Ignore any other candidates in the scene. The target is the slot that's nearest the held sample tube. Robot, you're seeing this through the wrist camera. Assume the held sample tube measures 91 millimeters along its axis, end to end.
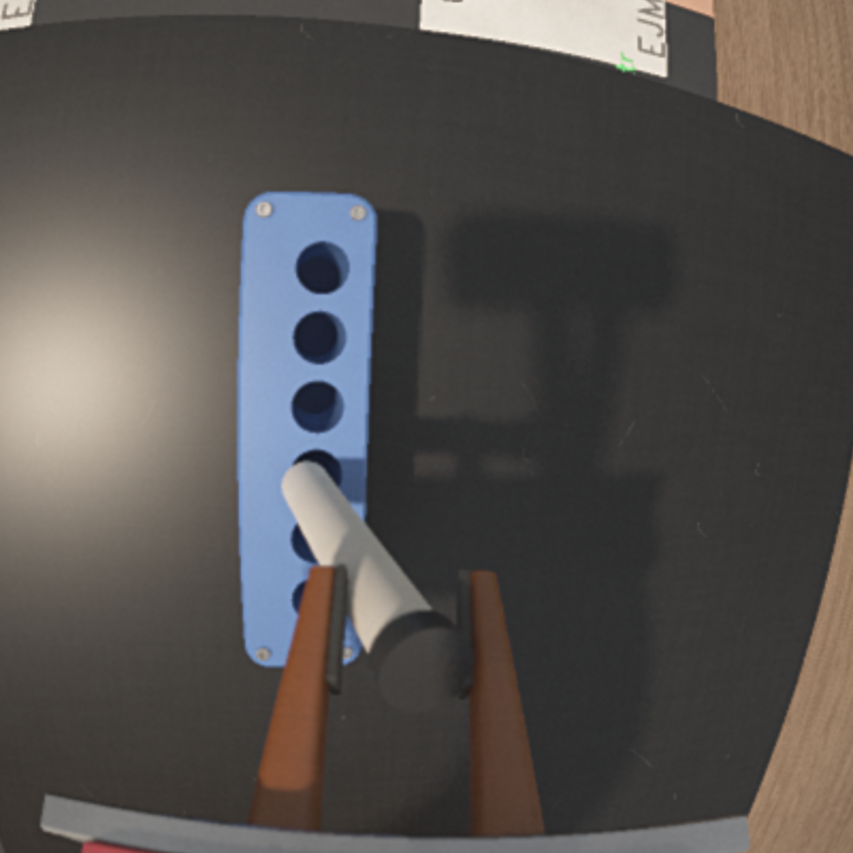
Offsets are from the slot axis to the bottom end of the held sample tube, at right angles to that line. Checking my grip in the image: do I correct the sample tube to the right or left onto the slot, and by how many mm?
Right, 3.4 mm
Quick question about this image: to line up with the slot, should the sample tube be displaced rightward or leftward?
It should be displaced rightward.
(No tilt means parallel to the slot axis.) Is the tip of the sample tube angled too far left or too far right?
Too far left
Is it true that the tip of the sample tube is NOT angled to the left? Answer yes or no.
no
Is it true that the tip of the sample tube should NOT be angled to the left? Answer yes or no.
yes
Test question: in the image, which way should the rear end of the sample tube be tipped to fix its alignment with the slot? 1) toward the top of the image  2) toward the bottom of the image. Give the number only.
1
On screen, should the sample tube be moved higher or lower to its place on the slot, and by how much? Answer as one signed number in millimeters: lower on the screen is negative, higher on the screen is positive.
+1.5 mm
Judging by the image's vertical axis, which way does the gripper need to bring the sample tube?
Up
